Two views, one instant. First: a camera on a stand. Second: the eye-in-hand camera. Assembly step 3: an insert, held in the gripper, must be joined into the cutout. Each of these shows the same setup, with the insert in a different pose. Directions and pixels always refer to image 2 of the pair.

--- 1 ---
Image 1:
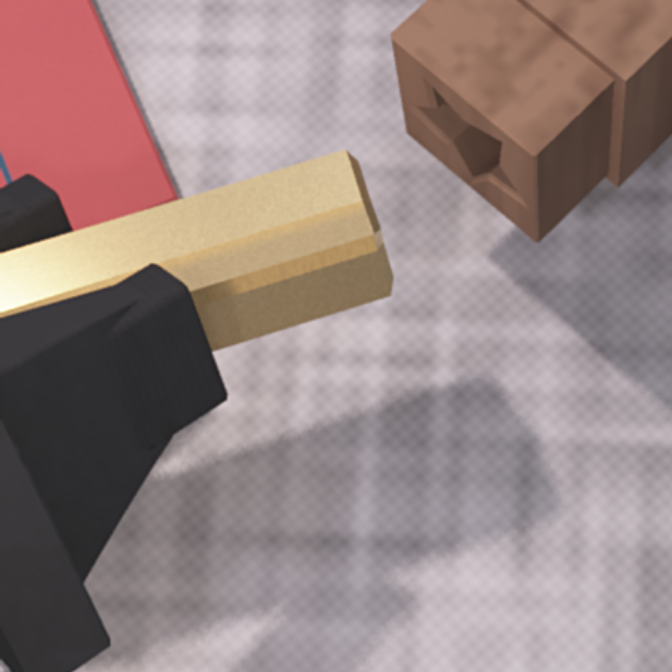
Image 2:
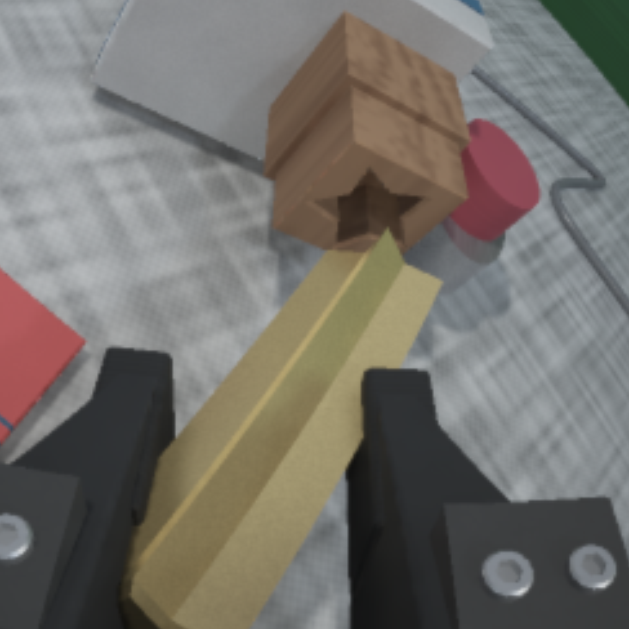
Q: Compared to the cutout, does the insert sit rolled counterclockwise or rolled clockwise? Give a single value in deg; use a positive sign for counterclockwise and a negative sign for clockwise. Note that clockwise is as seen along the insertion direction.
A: -1
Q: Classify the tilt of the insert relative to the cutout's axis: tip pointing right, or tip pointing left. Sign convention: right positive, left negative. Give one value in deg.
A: 22
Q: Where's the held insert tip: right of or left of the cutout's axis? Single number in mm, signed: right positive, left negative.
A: 2.2
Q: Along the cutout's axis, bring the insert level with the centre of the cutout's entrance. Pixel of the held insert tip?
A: [379, 203]

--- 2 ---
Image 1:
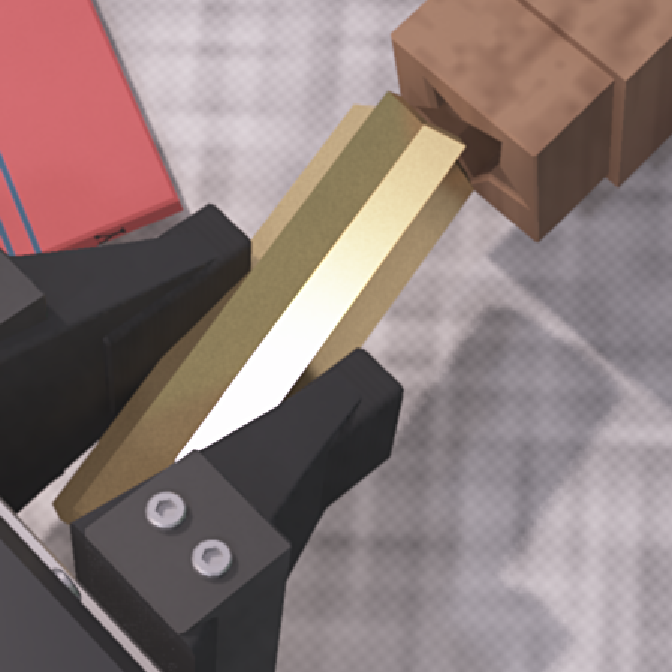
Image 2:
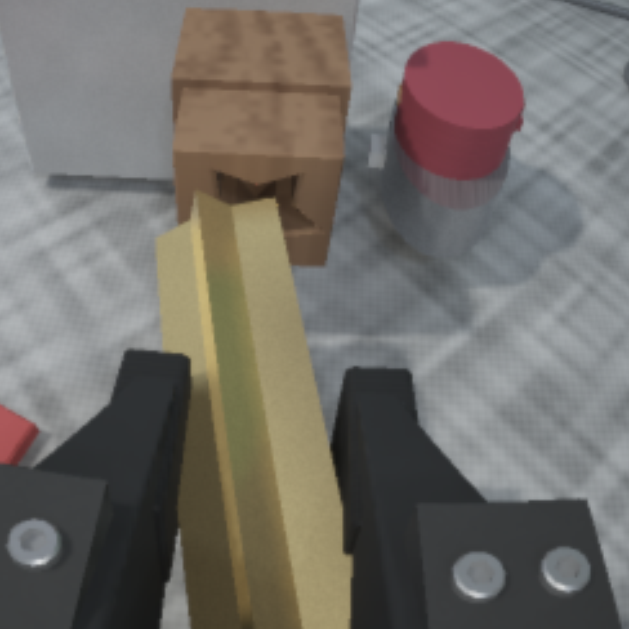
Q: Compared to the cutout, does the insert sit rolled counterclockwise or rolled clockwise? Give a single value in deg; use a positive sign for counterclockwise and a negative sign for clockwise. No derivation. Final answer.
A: -15
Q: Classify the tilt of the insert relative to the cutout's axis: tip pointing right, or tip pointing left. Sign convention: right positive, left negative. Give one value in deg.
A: -10
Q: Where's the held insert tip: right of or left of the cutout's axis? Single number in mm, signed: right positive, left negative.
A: -5.8
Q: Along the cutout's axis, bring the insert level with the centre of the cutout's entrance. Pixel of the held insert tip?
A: [221, 212]

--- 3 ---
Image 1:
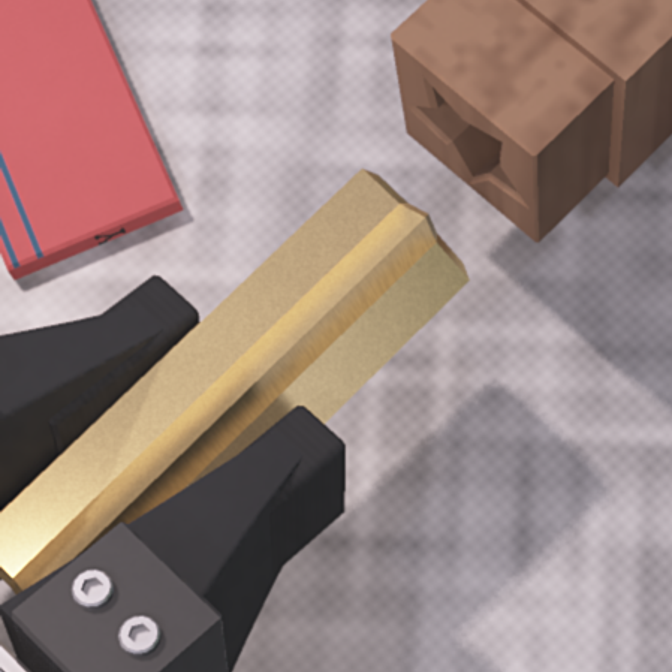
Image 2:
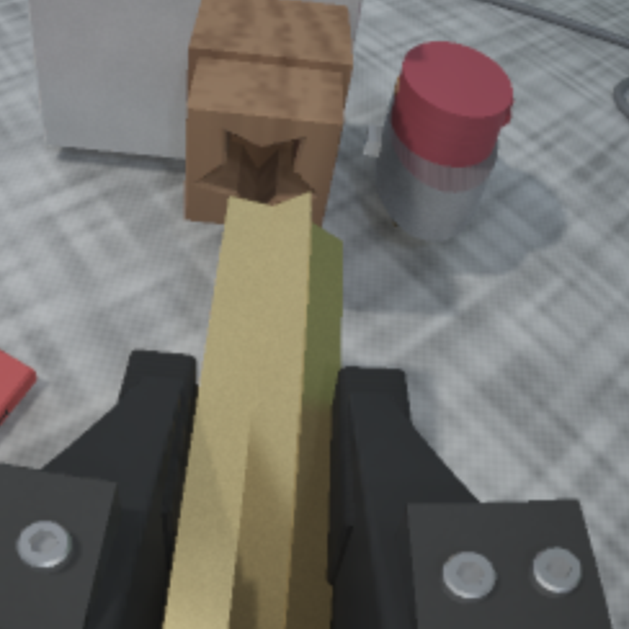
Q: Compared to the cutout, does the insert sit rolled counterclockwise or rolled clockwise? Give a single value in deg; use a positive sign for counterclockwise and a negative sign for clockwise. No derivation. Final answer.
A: 14
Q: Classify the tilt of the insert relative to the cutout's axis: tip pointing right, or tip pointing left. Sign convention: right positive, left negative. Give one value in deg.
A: 1
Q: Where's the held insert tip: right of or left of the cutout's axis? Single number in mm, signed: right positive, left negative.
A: 4.3
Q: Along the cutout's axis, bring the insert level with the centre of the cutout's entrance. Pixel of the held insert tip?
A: [281, 171]

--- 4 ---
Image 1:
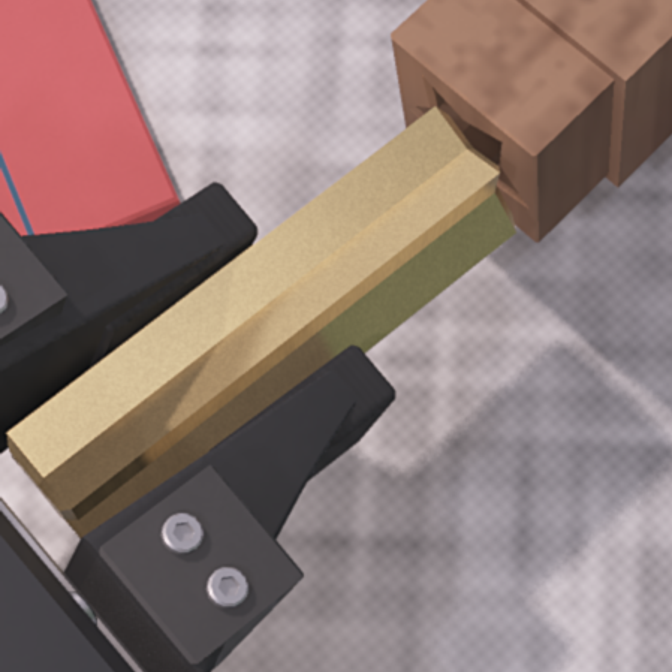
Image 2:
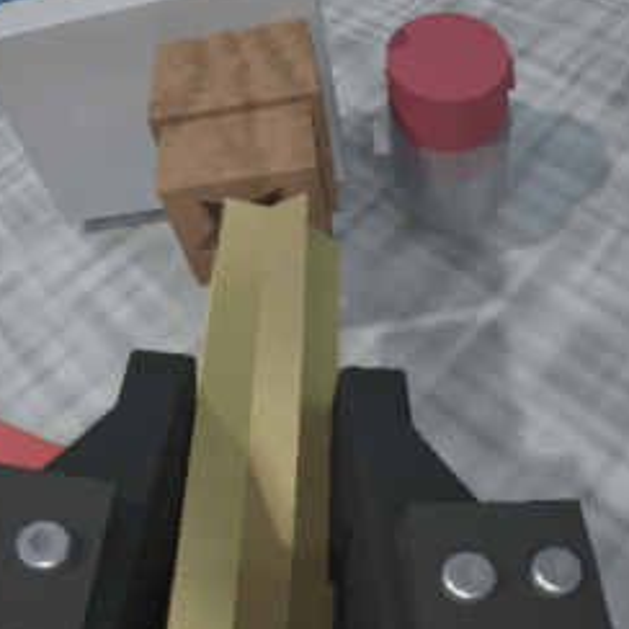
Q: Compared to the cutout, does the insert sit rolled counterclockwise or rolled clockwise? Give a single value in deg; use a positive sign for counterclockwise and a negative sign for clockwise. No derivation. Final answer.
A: -2
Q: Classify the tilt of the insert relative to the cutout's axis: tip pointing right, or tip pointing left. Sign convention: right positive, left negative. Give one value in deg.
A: 5
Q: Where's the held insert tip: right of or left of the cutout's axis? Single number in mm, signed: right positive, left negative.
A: 3.8
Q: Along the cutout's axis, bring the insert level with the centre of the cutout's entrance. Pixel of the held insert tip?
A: [273, 213]

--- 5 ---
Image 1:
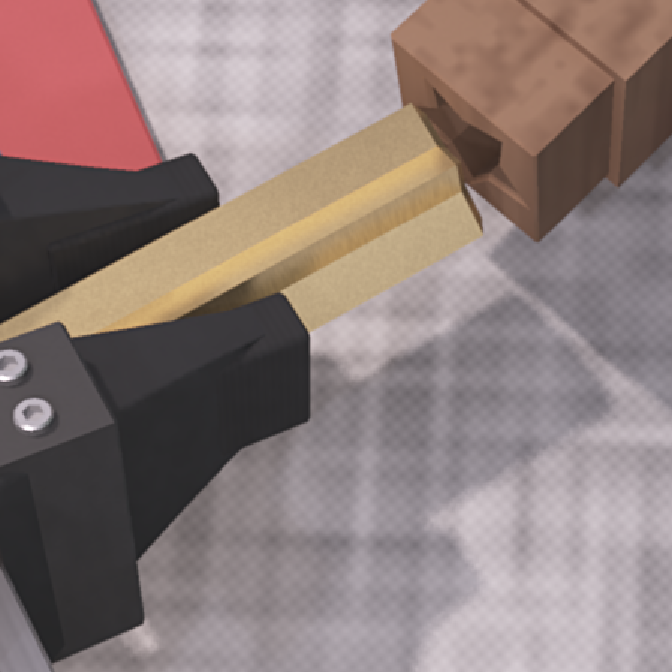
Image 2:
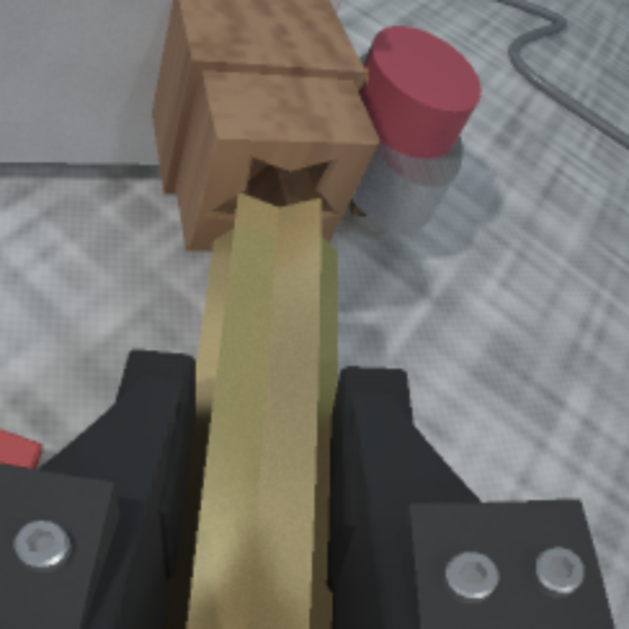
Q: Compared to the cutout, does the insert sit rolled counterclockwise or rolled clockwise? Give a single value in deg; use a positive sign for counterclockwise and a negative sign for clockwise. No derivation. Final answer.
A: 11
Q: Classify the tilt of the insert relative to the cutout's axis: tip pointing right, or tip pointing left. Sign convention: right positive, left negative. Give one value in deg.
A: 14
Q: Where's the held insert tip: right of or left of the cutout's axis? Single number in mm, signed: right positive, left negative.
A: -1.6
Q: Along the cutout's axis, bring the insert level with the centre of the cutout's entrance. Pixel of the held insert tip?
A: [273, 213]
